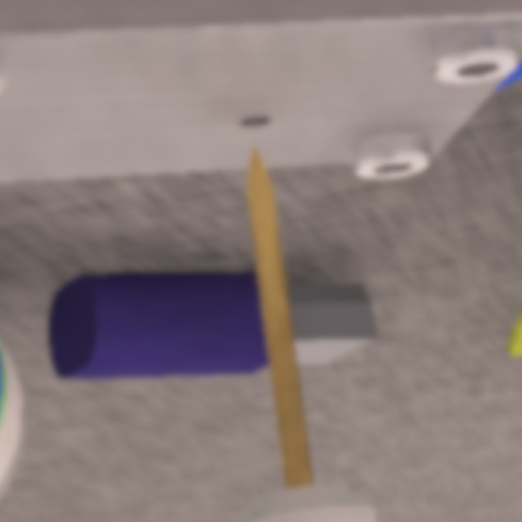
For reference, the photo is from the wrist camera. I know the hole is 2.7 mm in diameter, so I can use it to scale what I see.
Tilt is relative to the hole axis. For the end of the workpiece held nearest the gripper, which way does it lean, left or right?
right
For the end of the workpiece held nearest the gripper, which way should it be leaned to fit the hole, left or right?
left
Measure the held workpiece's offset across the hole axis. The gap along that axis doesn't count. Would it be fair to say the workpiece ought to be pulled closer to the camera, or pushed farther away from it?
pulled
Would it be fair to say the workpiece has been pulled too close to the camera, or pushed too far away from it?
pushed
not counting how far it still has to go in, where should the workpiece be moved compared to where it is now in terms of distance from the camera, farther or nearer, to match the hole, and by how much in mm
nearer, 4 mm
